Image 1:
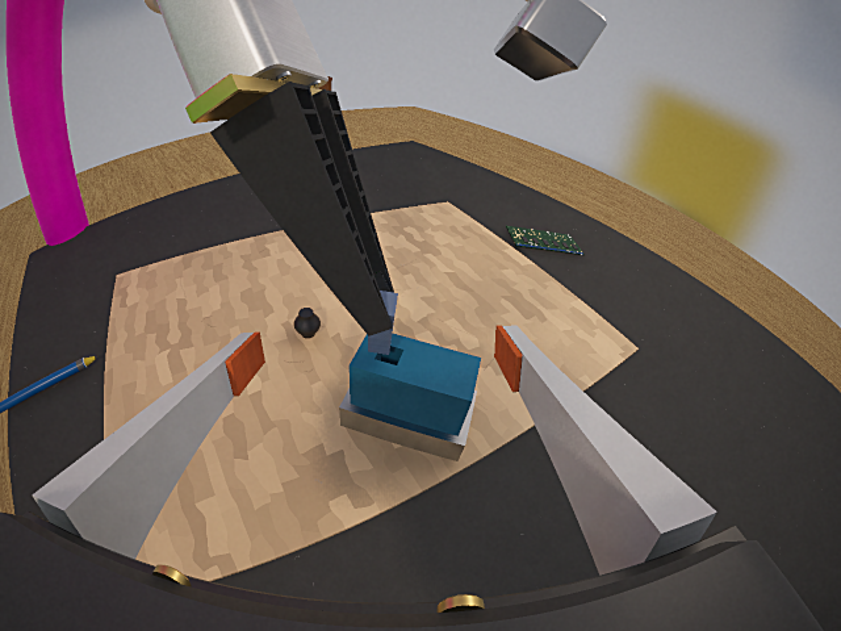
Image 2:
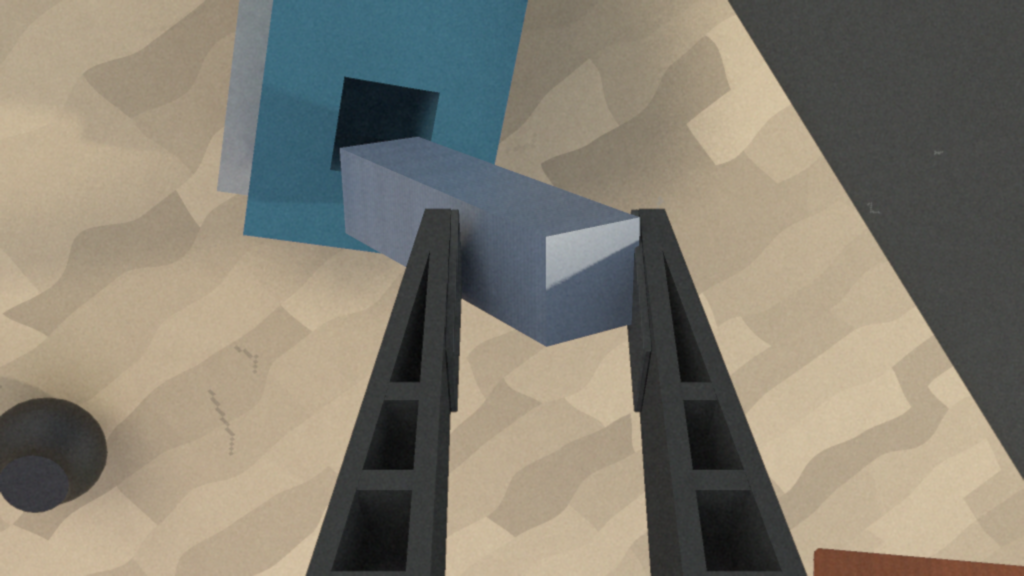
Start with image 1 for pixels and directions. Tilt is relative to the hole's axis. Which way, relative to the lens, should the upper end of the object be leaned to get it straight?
Away from the lens

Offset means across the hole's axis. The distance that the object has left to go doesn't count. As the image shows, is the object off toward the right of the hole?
No

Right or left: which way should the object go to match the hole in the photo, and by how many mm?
Right, 5 mm

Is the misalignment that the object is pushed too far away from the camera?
Yes

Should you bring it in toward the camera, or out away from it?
In toward the camera

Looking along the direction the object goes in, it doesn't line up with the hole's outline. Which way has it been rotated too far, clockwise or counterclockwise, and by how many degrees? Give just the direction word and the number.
counterclockwise 12

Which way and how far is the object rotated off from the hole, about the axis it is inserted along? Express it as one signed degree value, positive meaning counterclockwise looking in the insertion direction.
+12°

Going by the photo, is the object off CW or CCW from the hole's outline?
It's off 12° CCW.
